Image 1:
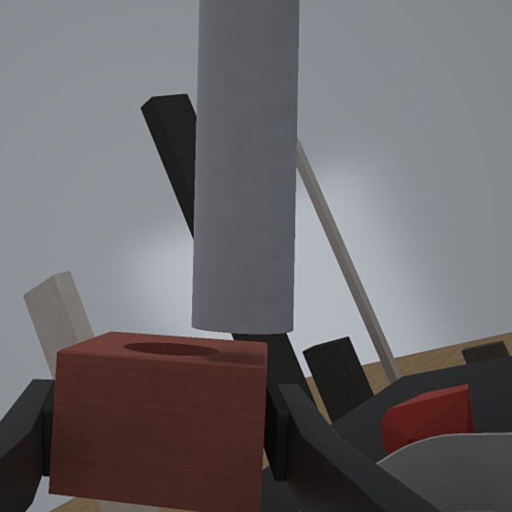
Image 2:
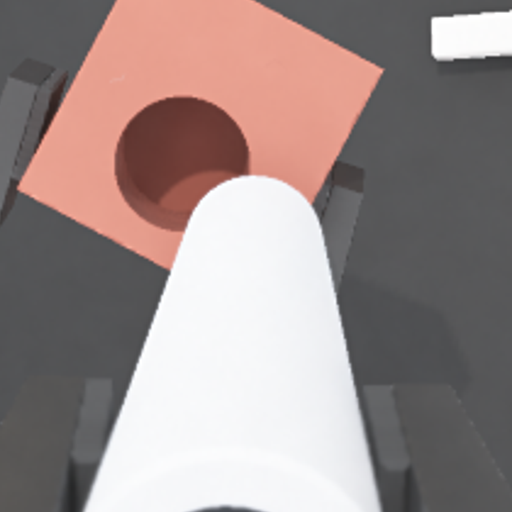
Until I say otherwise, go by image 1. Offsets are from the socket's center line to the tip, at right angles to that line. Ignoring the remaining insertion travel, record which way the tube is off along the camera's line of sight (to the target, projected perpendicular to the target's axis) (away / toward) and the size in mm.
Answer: Toward, 5.7 mm
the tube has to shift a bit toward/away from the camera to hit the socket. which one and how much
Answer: away, 5.7 mm
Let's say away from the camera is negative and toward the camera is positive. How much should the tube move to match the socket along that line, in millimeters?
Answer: -5.7 mm
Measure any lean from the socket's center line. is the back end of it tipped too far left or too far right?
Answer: left
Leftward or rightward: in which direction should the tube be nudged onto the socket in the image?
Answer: Leftward
